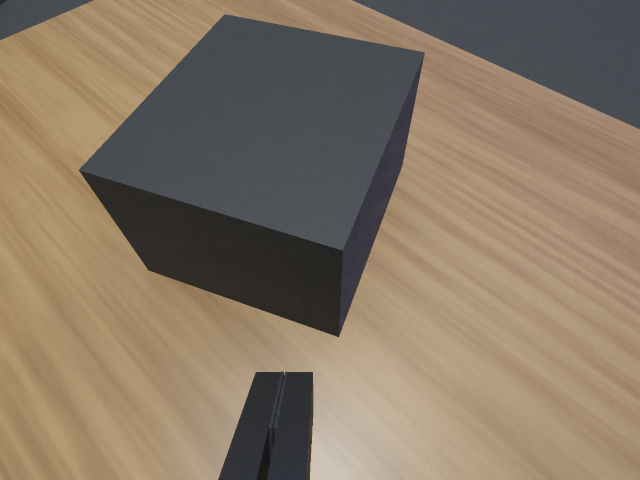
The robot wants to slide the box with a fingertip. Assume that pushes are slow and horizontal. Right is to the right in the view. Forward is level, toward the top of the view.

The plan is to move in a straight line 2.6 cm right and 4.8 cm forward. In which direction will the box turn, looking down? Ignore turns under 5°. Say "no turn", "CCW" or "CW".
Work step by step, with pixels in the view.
The push goes from (285, 390) to (380, 219).
In the view, it goes mostly up.
The center of mass is at (278, 167). Projected to the push's height, it's at (281, 185).
The push's line passes right of the center of mass.
Pushing up, right of the center of mass, turns it counterclockwise.
Answer: CCW

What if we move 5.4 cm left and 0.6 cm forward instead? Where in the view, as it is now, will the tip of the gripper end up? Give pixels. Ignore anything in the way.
(60, 366)

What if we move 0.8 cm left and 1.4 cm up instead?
(241, 372)
